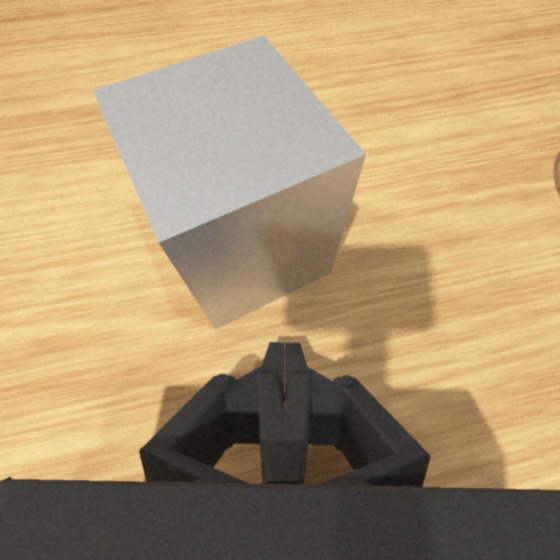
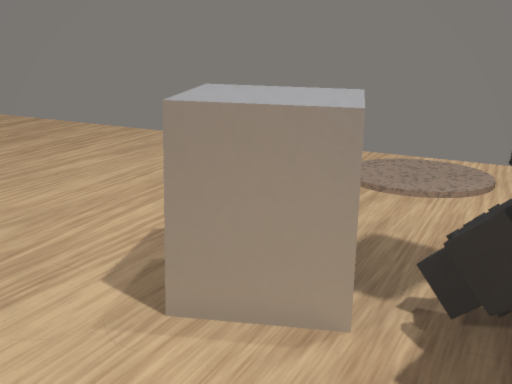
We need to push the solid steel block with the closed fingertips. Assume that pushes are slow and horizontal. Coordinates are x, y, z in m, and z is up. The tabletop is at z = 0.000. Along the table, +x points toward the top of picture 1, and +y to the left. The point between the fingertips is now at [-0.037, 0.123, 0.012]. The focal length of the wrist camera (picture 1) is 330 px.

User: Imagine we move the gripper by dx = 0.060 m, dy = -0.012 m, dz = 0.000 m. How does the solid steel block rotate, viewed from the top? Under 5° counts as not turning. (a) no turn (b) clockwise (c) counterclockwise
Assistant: c
